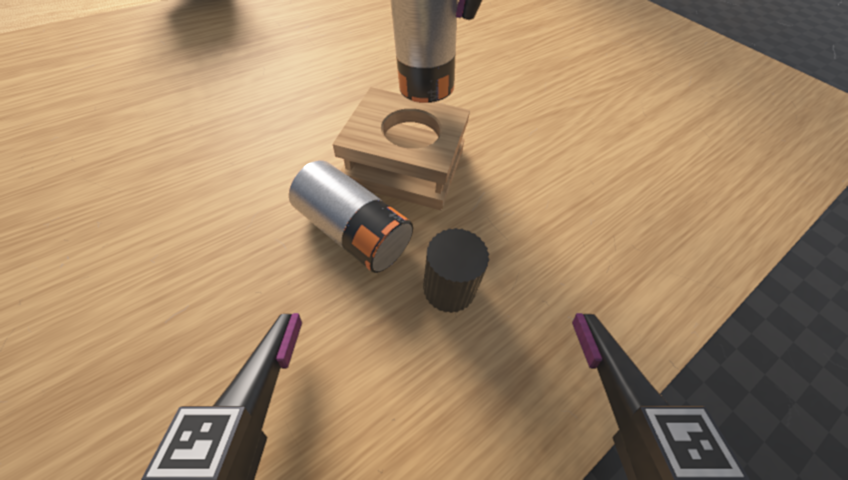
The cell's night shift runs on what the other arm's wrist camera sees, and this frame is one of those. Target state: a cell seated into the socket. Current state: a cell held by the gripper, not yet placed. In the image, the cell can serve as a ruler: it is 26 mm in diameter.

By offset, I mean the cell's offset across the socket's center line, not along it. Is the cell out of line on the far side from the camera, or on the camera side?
On the far side from the camera, 16 mm.

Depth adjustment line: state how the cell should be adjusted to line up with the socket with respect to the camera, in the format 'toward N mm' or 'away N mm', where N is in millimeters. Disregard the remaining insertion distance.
toward 16 mm

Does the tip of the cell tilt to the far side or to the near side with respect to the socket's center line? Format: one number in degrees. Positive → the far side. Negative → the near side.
-1

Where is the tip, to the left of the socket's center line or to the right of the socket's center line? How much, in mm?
right, 6 mm

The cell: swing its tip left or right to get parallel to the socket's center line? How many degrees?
left, 5°

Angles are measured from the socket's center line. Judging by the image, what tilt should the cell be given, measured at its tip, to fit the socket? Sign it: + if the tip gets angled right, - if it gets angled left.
-5°

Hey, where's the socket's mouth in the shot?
(411, 127)

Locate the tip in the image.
(426, 87)

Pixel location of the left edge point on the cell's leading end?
(399, 88)

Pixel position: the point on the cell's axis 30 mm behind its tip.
(424, 17)

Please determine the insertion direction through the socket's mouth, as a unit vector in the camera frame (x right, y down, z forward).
[-0.05, 0.55, 0.83]

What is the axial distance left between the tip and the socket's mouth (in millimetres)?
11 mm

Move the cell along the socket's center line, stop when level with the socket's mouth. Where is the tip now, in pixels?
(425, 107)

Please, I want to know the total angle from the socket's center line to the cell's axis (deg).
5°
